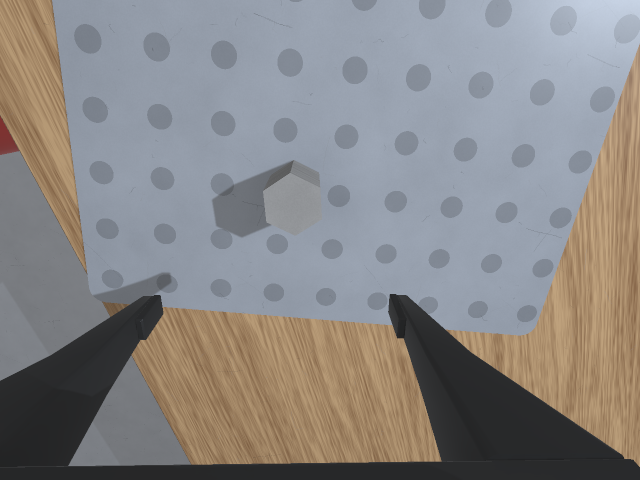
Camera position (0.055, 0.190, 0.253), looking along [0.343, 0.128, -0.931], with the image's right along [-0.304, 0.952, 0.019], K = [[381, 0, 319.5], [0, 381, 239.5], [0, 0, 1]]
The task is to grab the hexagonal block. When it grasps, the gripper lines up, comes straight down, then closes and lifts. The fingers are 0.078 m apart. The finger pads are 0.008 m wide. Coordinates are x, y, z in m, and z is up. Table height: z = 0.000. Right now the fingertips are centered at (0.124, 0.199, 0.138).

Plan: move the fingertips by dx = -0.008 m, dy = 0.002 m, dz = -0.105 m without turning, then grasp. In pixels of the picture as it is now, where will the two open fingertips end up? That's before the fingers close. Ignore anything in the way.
(232, 201) and (363, 201)

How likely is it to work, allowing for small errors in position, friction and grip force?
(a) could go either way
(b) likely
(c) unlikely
b

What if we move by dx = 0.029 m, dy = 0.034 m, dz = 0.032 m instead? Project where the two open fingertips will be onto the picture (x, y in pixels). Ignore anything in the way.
(221, 468) and (477, 465)
